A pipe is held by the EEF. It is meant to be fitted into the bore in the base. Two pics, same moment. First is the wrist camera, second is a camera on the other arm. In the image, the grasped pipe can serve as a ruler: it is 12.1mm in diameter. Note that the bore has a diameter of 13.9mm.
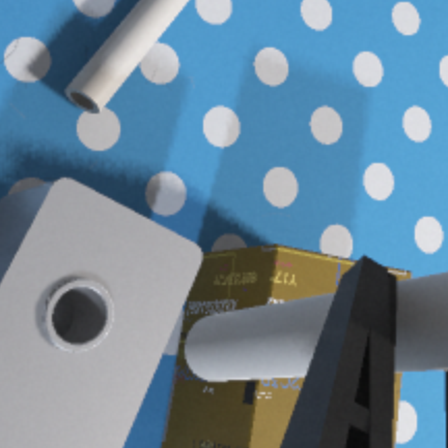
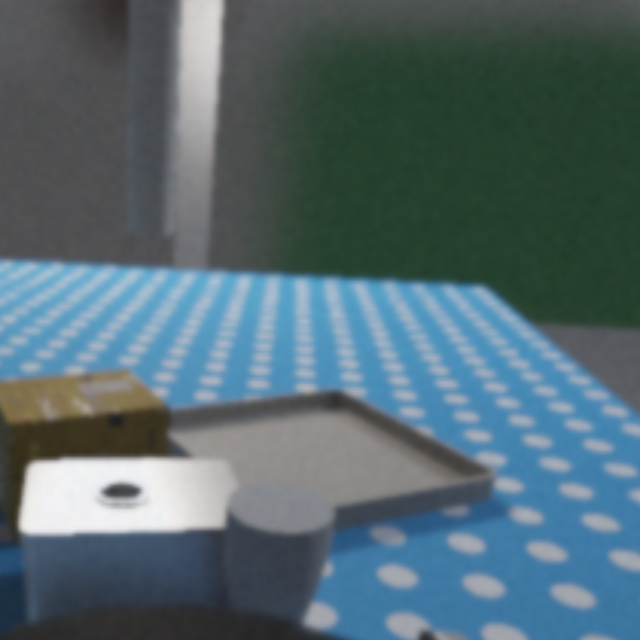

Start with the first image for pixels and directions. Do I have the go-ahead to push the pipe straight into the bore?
No. Swing the pipe's back end 3.1° down in the image and 6.4° farther from the camera, pivoting on its tip. Move the pipe 6.9 mm up in the image and 3.1 mm farther from the camera. Then push it straight in.
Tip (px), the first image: (215, 347)
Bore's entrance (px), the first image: (80, 315)
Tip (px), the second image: (150, 231)
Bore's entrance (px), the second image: (121, 490)
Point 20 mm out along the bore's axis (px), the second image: (121, 431)
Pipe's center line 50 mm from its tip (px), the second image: (156, 8)
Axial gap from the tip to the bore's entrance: 77.2 mm
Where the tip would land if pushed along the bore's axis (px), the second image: (145, 490)
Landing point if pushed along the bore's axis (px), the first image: (65, 344)
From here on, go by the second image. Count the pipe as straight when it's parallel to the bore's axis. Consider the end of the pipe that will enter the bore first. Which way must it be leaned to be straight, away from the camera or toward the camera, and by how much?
Toward the camera, 7.1°
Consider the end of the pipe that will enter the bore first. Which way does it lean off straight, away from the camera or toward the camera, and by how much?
Away from the camera, 7.1°
